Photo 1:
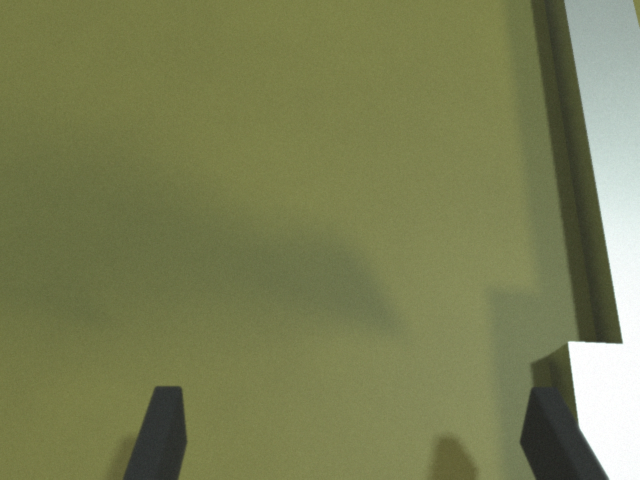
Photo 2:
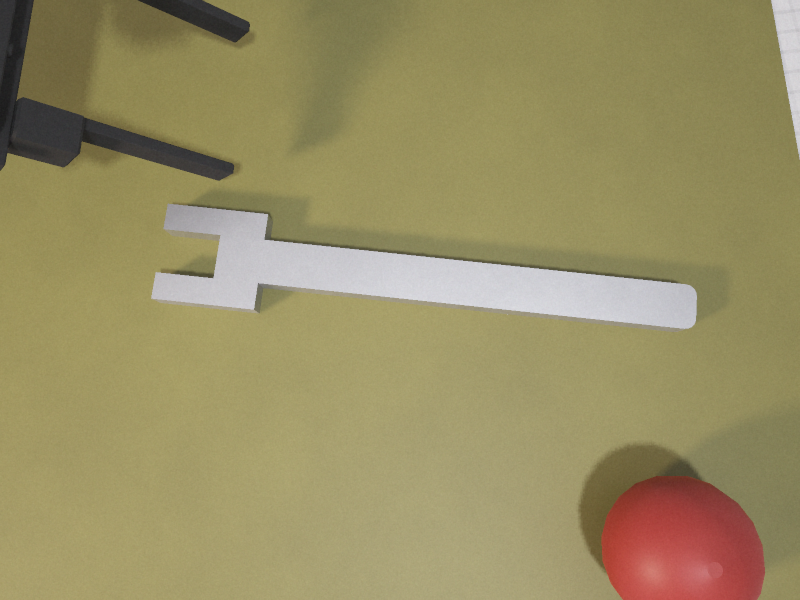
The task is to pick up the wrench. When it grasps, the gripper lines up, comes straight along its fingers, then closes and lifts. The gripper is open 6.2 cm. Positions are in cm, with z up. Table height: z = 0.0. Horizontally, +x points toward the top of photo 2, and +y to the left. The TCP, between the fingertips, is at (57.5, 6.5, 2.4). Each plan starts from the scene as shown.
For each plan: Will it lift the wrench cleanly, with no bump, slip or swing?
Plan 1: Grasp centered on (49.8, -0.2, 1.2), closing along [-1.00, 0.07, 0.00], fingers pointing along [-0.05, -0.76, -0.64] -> Yes.
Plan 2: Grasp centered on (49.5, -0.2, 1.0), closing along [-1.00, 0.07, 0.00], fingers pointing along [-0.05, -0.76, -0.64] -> Yes.
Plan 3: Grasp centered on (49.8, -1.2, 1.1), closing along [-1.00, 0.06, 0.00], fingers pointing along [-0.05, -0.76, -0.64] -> Yes.
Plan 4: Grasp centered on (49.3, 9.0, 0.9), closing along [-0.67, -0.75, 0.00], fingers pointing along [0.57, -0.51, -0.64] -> No.
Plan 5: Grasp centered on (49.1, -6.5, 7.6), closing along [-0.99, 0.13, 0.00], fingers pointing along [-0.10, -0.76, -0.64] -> No.
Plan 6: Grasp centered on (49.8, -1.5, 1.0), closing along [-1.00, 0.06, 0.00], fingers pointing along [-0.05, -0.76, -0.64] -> Yes.
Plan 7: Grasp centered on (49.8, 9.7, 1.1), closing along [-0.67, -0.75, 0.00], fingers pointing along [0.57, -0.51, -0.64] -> No.
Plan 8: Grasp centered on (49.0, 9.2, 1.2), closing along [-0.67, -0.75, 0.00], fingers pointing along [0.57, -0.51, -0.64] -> No.
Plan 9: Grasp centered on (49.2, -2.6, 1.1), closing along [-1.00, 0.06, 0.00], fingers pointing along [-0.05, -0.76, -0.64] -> Yes.
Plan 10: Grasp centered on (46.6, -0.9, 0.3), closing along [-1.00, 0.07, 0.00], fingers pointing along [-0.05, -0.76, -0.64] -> No.
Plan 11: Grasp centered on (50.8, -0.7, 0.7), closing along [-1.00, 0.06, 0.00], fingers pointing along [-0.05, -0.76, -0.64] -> Yes.
